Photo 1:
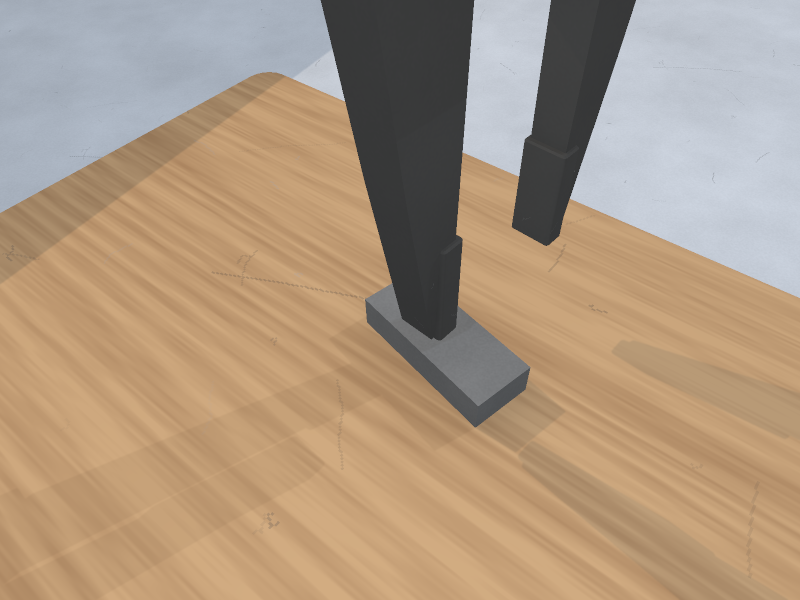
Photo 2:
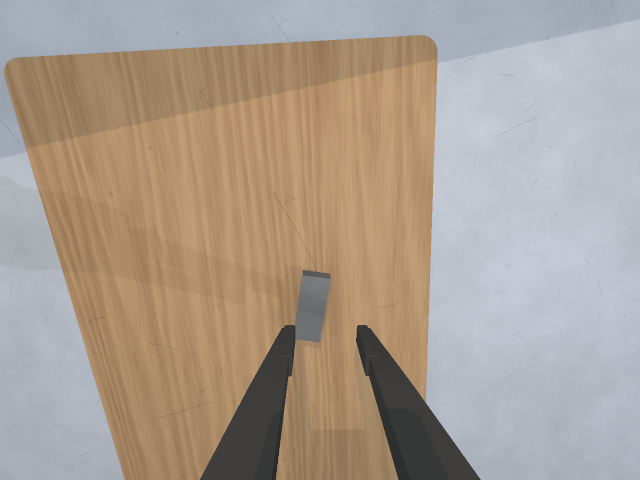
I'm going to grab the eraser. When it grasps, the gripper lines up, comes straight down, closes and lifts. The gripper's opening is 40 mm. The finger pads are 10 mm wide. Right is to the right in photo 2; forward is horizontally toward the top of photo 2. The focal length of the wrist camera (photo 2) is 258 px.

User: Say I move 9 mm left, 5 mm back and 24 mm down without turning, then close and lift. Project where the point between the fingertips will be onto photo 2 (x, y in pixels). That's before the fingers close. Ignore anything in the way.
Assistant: (312, 321)

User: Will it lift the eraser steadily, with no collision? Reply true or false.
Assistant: true

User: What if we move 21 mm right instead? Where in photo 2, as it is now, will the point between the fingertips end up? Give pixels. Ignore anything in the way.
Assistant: (358, 333)

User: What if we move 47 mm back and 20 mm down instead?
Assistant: (324, 373)

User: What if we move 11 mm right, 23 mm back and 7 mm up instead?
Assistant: (342, 371)

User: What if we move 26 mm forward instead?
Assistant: (326, 297)

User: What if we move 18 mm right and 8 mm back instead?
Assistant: (352, 344)

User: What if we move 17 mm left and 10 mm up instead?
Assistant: (299, 343)
